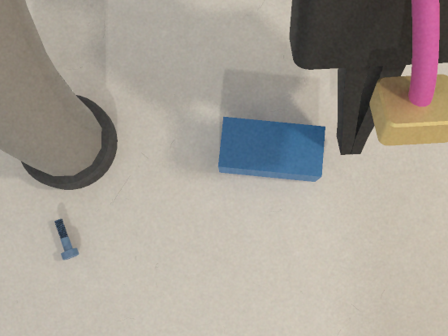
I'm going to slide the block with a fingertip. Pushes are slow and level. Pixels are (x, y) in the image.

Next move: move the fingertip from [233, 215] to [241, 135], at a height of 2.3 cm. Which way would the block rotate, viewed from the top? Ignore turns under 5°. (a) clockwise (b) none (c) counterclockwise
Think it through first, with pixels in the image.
In the image, it goes mostly up.
The center of mass is at [270, 150].
The push's line passes left of the center of mass.
Pushing up, left of the center of mass, turns it clockwise.
Answer: a
